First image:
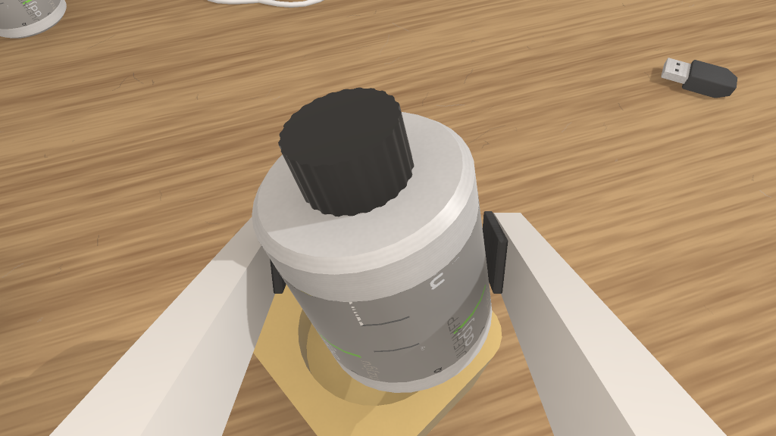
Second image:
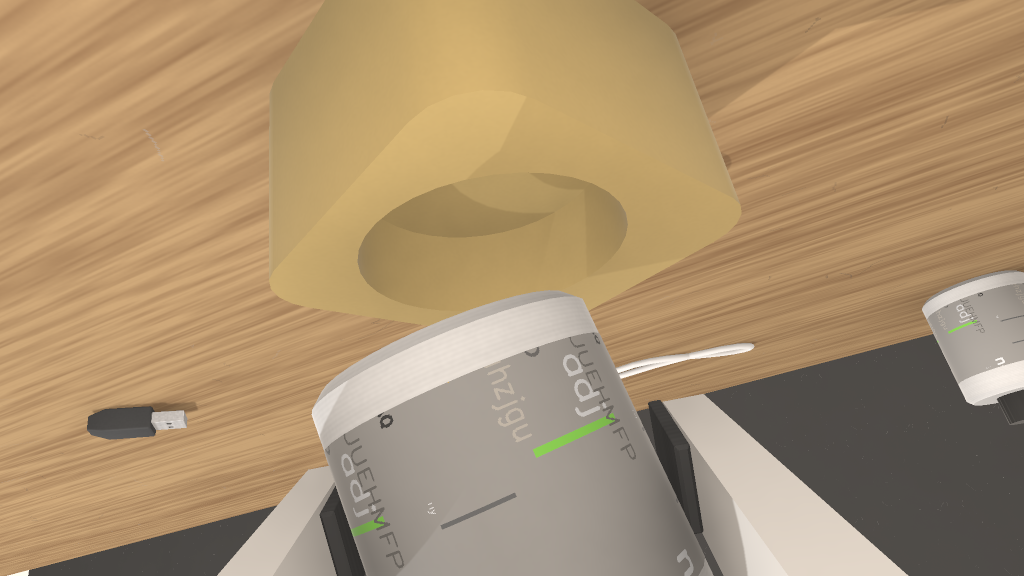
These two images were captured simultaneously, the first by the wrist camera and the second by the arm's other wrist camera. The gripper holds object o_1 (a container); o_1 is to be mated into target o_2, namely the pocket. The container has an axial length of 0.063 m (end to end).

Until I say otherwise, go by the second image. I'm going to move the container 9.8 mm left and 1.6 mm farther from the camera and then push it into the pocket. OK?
No. That move goes the wrong way. Swing the container's rear end 14° left and 10° closer to the camera, pivoting on its leading end. Shift the container 9.8 mm right and 1.6 mm farther from the camera. Then push it straight in.
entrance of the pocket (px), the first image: (374, 325)
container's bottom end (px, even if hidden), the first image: (408, 314)
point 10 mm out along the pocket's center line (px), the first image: (373, 313)
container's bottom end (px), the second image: (449, 349)
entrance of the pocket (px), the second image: (495, 254)
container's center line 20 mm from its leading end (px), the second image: (499, 471)
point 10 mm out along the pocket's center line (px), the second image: (504, 307)
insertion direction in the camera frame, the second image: [-0.16, -0.89, 0.42]
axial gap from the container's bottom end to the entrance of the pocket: 16.3 mm
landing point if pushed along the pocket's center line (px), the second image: (437, 258)
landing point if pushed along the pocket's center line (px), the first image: (406, 334)
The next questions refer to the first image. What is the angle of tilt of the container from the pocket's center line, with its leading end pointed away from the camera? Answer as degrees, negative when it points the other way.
-12
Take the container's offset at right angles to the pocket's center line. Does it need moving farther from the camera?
Yes.
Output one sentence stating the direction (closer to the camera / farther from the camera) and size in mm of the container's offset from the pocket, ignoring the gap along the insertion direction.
The container is 2.5 mm closer to the camera.
